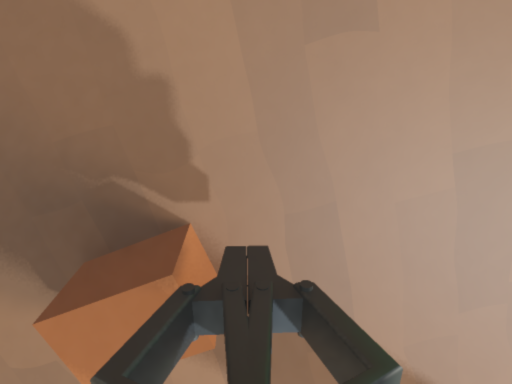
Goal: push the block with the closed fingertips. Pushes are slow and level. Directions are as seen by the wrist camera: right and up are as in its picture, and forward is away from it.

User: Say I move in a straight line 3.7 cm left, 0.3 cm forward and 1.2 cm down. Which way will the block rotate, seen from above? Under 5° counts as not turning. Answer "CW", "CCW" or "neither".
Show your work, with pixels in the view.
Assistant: The push goes from [247, 260] to [165, 284].
In the view, it goes mostly left.
The center of mass is at [142, 300]. Projected to the push's height, it's at [133, 320].
The push's line passes above the center of mass.
Pushing left, above the center of mass, turns it counterclockwise.
Answer: CCW
